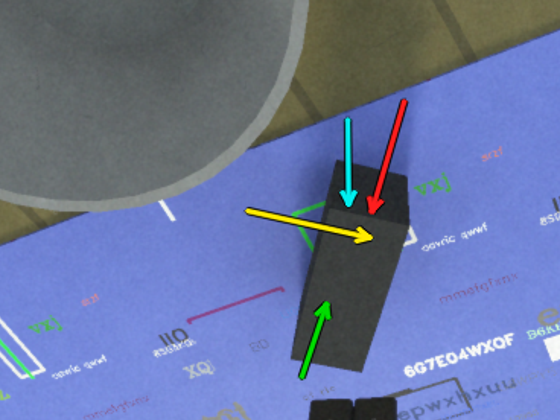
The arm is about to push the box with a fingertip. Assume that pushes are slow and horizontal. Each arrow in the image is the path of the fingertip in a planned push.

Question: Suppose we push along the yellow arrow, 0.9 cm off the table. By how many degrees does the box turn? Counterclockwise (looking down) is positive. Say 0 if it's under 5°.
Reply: -36
